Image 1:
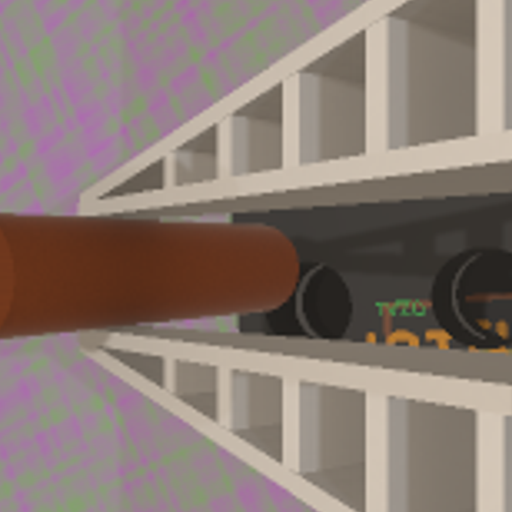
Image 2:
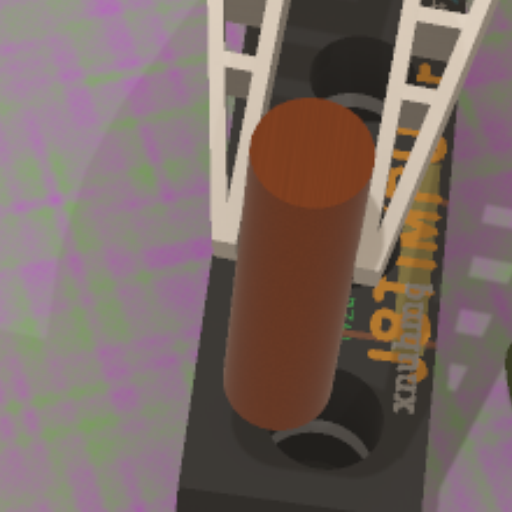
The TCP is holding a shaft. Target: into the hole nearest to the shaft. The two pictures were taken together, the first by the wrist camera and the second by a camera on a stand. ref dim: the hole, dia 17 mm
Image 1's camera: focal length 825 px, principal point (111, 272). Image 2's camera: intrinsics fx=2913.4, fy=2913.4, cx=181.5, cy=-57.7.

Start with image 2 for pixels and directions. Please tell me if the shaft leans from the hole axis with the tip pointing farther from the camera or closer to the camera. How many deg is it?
6° farther

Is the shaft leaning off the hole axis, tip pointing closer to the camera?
no
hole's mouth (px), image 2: (324, 417)
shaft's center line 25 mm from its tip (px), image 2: (290, 299)
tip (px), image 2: (277, 379)
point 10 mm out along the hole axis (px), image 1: (285, 309)
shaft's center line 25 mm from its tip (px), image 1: (174, 270)
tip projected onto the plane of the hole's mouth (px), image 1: (289, 268)
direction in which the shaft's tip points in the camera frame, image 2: [-0.04, 0.55, 0.84]
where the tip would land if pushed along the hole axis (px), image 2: (271, 428)
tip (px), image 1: (259, 268)
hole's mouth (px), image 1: (307, 306)
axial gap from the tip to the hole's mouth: 13.3 mm

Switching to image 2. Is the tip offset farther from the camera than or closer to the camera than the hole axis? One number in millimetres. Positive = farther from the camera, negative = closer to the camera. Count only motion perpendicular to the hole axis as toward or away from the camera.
-3.2
